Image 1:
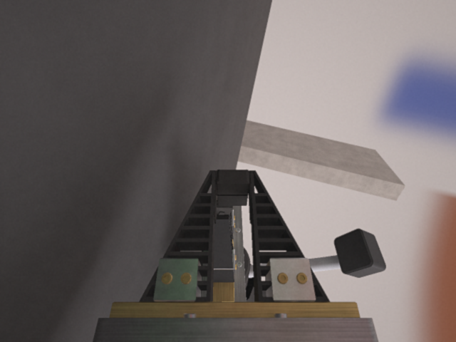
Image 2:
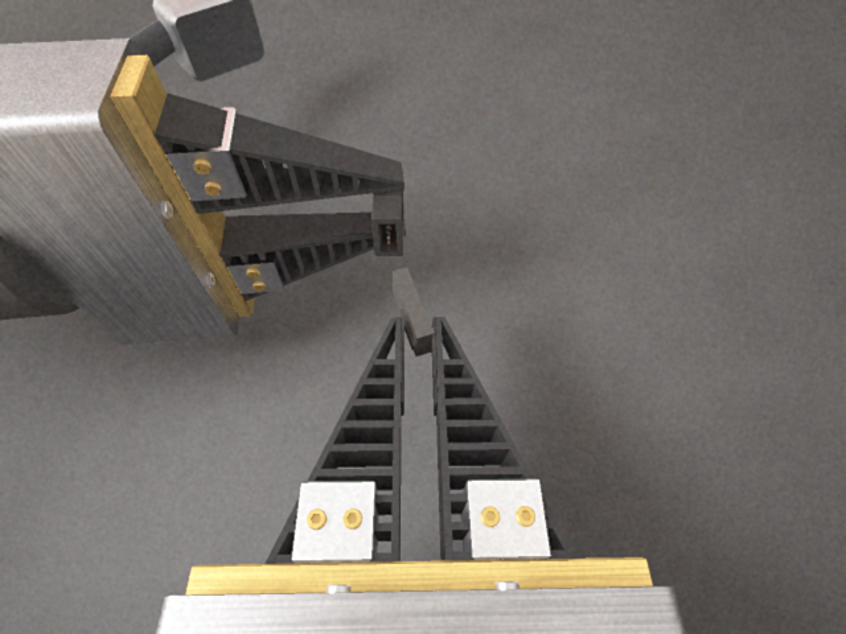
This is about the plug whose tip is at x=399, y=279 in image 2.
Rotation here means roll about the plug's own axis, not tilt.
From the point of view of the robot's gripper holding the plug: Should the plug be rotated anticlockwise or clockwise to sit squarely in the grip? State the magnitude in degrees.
anticlockwise, 1°
